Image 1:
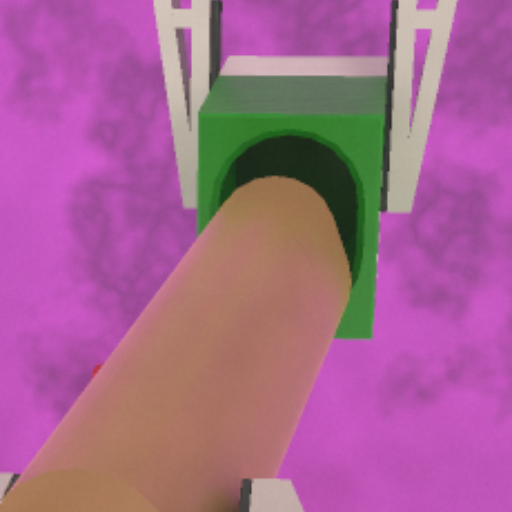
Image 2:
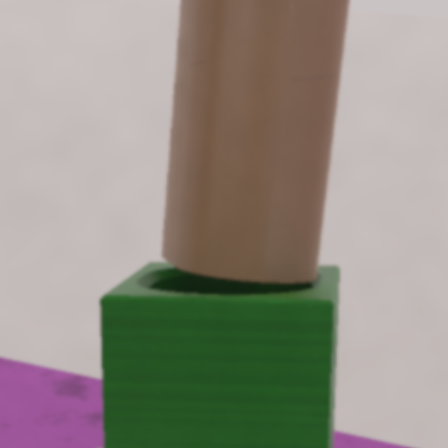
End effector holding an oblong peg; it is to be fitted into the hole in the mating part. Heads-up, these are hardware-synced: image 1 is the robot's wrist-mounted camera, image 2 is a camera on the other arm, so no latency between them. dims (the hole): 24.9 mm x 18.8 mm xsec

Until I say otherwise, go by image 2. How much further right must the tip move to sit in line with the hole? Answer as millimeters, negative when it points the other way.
-0.7
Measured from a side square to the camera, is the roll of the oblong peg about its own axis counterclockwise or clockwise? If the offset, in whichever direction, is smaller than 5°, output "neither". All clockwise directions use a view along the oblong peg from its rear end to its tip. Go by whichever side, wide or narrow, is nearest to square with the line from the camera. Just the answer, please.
counterclockwise
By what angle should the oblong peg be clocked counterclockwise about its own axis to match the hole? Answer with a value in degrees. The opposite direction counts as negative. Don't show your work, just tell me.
-21
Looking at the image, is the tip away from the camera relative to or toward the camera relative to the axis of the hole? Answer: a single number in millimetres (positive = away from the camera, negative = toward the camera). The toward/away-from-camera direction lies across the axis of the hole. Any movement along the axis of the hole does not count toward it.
+3.7
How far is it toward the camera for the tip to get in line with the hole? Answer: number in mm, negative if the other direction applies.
+3.7
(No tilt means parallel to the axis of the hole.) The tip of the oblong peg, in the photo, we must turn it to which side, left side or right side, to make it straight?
right
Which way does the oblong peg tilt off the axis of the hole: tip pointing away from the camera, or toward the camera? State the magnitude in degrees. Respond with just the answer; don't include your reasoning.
away, 1°
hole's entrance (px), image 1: [286, 230]
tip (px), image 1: [282, 259]
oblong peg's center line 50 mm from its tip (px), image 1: [211, 386]
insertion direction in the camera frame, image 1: [0.16, -0.47, 0.87]
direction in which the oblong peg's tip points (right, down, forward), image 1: [0.25, -0.46, 0.86]
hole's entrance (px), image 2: [230, 278]
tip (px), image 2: [237, 266]
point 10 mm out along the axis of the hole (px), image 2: [231, 187]
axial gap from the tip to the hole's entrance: 1.0 mm
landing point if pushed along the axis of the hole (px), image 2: [237, 274]
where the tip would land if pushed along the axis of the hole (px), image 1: [283, 257]
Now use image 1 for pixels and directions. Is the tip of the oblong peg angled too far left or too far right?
Too far right
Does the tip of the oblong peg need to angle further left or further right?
Further left
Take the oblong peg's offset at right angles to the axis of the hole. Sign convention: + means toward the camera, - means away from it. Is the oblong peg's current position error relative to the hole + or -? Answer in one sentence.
The error is -.
